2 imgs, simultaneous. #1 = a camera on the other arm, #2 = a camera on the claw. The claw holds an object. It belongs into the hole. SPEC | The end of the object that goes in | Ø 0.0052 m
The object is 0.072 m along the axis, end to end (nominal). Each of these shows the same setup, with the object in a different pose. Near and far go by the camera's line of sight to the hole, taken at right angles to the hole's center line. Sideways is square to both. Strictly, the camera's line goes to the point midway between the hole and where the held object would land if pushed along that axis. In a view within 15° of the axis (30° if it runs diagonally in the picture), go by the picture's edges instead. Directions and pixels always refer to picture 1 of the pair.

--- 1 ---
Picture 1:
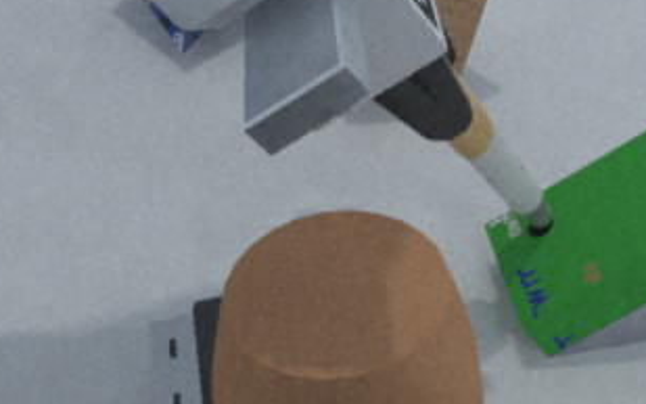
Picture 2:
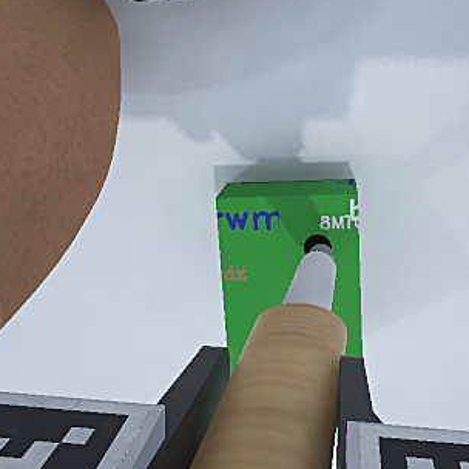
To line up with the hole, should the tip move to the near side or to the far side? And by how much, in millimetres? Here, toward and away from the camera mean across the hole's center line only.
0.6 mm to the near side

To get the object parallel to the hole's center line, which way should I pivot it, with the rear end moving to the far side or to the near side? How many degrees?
5° to the far side
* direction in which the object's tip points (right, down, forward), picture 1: [0.51, 0.59, 0.62]

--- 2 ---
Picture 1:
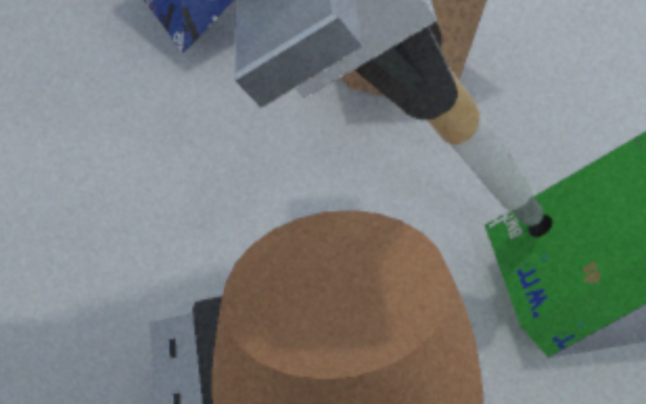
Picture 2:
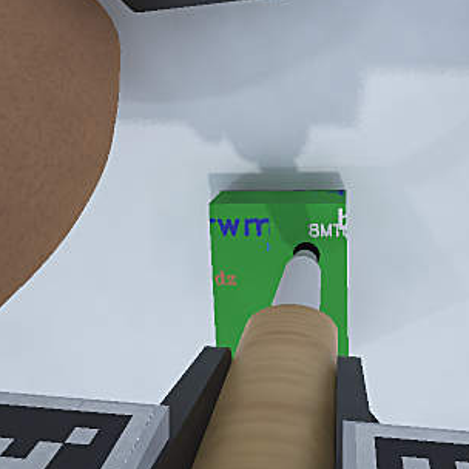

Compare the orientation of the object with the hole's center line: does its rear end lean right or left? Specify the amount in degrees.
0°

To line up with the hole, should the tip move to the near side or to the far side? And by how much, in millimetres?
0.0 mm

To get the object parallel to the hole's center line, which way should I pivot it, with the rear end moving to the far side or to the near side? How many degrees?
0°
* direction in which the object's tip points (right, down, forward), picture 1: [0.52, 0.64, 0.56]

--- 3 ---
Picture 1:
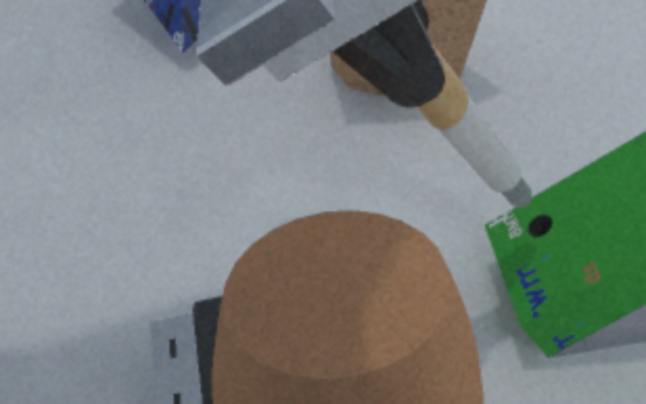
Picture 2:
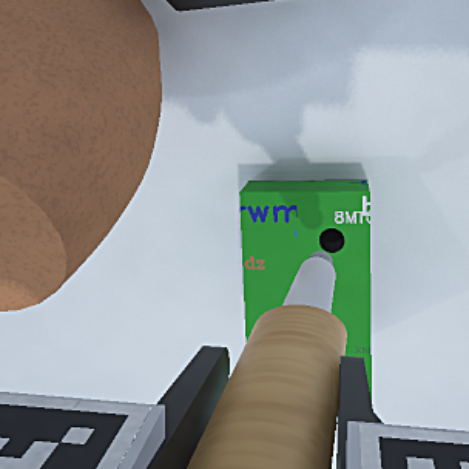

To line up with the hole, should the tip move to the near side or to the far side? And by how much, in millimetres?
2.1 mm to the far side

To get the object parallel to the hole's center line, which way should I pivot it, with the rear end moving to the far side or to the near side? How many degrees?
3° to the far side
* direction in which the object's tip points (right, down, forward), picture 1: [0.52, 0.61, 0.61]

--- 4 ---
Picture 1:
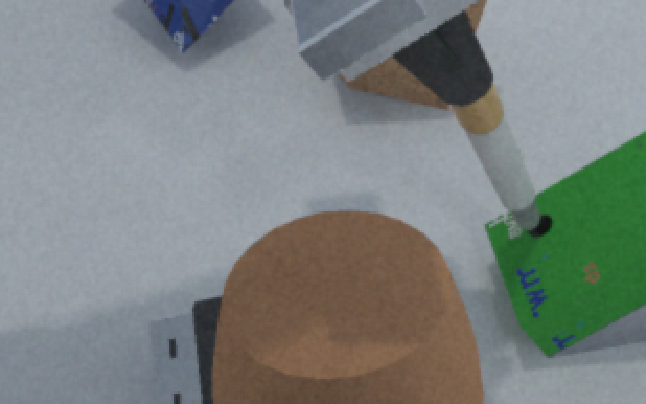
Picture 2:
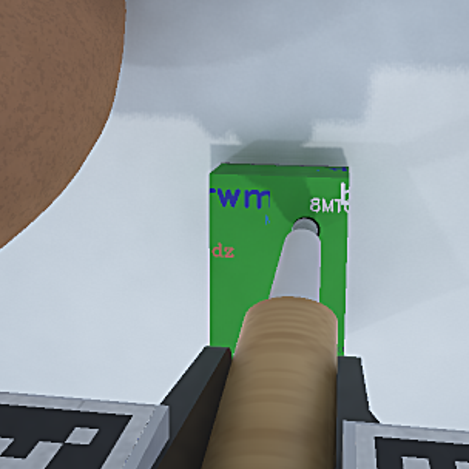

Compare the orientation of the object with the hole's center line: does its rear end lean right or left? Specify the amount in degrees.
10° right
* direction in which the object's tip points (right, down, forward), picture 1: [0.37, 0.72, 0.58]
